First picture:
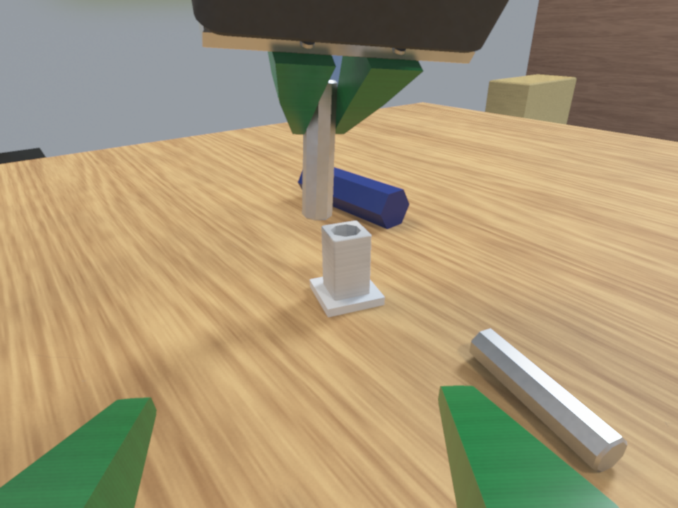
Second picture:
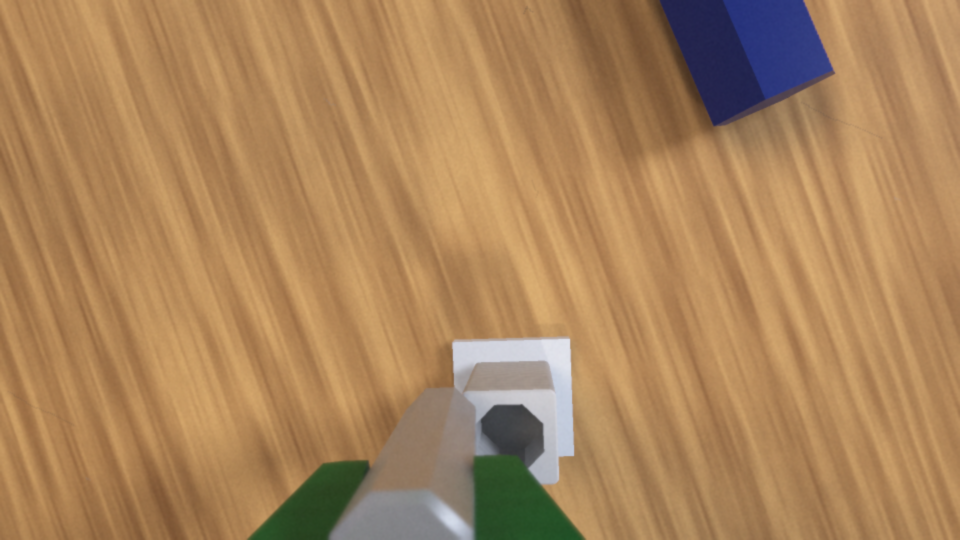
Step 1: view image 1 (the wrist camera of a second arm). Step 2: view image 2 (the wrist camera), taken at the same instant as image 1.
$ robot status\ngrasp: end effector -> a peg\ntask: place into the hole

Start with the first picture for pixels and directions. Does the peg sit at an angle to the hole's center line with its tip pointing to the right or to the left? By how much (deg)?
3.2 degrees left
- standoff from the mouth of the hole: 7 mm

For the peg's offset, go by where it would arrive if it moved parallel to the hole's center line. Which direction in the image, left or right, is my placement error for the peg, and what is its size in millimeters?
Left, 14 mm

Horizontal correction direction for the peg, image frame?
right
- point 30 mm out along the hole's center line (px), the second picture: (504, 498)
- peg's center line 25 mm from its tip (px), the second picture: (431, 457)

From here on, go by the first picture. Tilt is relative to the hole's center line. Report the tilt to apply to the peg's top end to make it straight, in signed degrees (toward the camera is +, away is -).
+4.8°
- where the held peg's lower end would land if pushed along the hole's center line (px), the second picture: (446, 412)
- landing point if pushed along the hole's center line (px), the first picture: (317, 229)
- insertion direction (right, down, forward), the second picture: [0.08, -0.03, 1.00]
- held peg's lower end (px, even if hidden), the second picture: (441, 421)
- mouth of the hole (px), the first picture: (345, 230)
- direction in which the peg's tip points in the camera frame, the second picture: [0.00, 0.04, 1.00]
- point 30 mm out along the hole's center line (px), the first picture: (345, 169)
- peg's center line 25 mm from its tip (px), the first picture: (318, 164)

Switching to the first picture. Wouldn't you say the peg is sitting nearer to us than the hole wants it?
No
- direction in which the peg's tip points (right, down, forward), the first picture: [-0.05, 0.92, 0.38]
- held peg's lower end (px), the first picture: (316, 216)
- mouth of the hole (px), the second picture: (509, 438)
